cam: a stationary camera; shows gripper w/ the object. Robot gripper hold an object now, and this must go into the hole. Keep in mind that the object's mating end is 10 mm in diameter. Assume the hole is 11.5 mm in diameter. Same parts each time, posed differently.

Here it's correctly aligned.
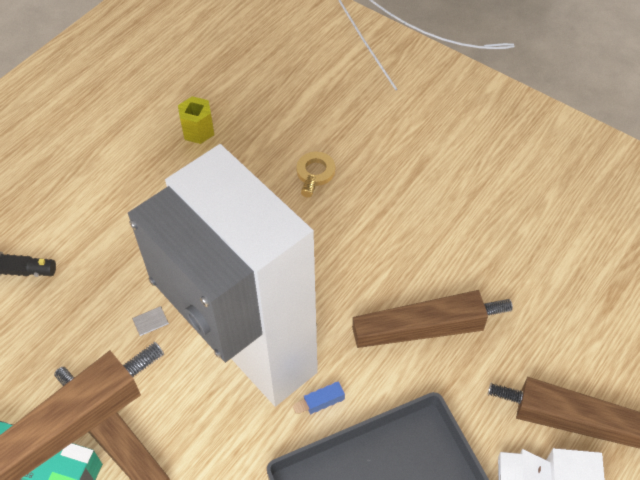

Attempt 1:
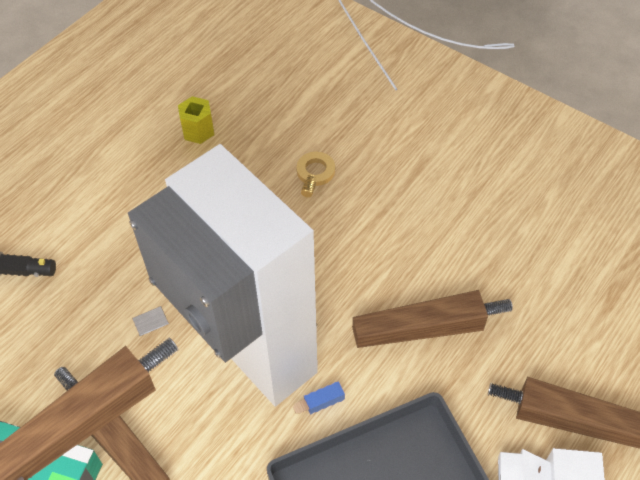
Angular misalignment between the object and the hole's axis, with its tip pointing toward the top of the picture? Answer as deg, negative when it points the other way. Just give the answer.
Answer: 0

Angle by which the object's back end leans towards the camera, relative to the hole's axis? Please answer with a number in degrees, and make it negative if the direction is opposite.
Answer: 0

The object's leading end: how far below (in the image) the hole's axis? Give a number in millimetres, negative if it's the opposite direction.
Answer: 2.9

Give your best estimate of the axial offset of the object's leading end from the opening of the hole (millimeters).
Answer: 15.6 mm

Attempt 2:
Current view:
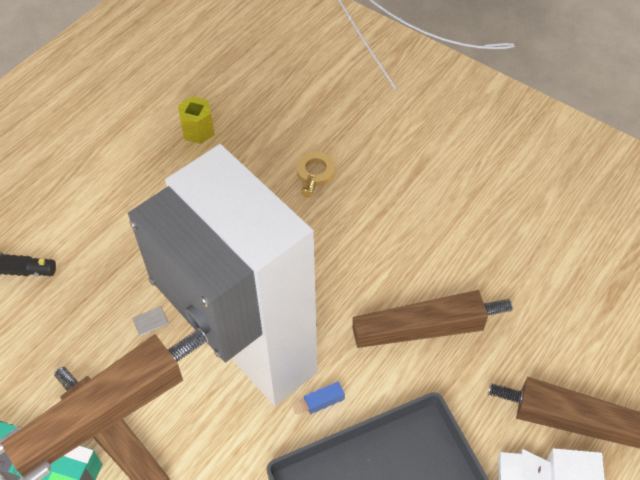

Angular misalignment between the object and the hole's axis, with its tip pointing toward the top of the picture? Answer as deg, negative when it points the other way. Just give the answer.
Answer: -3

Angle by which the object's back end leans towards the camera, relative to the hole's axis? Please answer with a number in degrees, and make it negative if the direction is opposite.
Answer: -1

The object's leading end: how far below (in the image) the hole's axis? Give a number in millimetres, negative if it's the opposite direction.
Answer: 8.7

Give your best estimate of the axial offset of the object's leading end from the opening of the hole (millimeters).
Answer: 1.4 mm

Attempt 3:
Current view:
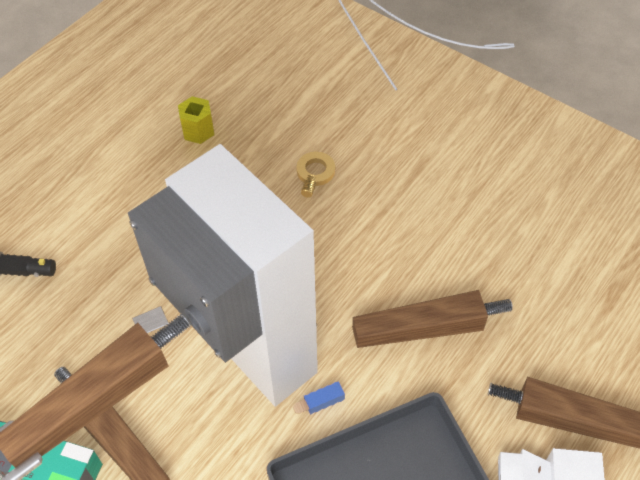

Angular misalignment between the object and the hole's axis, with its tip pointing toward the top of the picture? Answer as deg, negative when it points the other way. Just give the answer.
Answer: 1

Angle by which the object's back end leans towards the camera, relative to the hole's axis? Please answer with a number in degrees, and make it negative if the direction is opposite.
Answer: -2

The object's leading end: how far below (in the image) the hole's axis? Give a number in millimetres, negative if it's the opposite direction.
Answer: -4.0

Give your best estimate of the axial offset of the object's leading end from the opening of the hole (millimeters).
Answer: 2.5 mm

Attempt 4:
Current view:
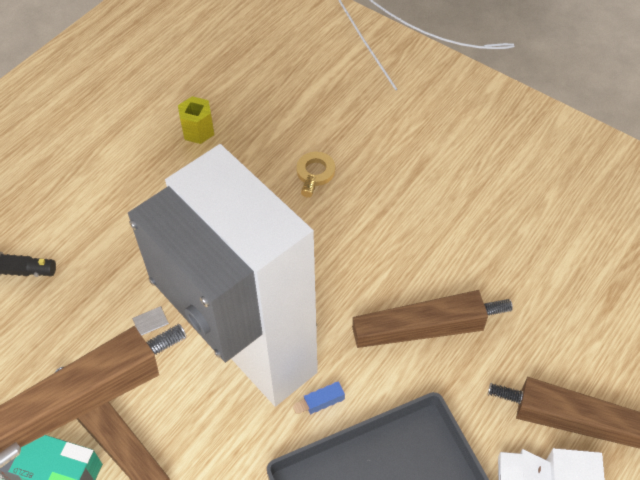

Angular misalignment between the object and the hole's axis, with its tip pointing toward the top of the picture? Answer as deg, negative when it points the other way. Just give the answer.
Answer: -7

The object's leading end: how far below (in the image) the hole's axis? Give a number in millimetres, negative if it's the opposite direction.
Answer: -0.2

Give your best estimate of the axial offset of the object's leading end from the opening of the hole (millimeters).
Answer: 8.4 mm

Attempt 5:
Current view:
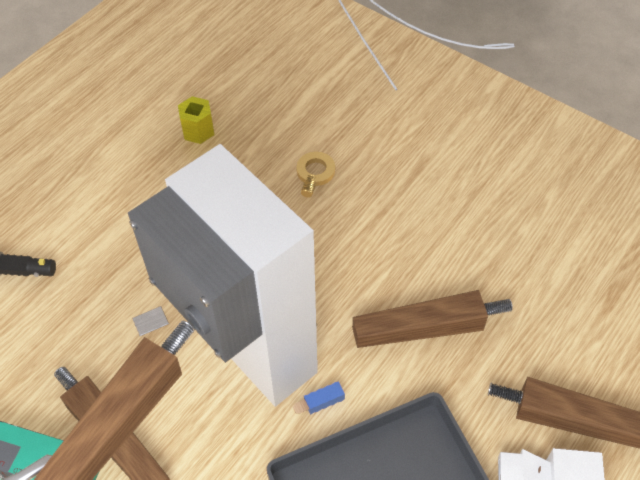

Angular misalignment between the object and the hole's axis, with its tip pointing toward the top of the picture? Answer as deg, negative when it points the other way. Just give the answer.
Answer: 14

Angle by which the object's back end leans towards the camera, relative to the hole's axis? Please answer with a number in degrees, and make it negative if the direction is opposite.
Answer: 9

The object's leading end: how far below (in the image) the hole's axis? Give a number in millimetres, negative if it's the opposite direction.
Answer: -0.6

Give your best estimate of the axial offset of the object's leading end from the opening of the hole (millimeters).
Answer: 3.4 mm

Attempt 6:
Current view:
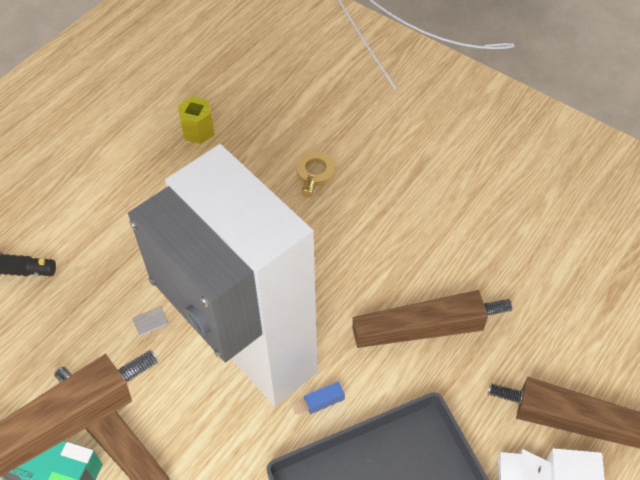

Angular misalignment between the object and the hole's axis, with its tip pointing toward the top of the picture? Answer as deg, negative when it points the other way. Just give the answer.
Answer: -5

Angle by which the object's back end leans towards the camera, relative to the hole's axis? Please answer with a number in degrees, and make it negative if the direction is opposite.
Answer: 2

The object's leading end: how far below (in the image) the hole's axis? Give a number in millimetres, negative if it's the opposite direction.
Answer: 2.0

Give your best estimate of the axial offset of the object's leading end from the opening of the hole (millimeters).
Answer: 28.0 mm

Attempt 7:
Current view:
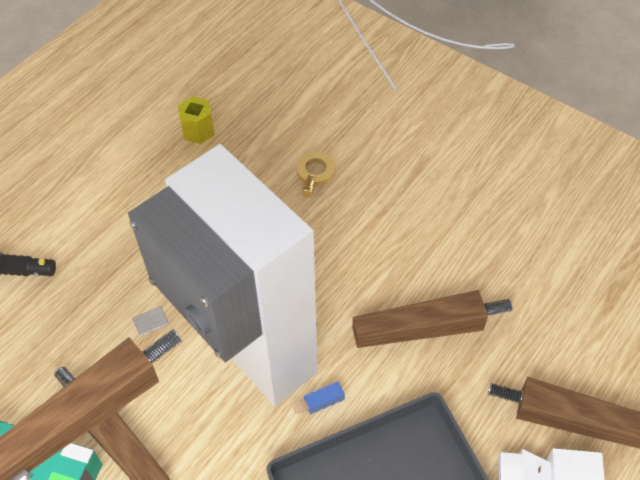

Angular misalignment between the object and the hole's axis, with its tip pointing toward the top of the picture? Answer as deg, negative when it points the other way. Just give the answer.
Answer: 0

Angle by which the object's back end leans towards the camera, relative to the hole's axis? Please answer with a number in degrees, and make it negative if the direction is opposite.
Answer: 0

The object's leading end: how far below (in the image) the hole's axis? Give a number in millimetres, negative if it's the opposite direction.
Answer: 0.2

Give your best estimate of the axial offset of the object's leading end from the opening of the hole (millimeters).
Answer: 11.8 mm
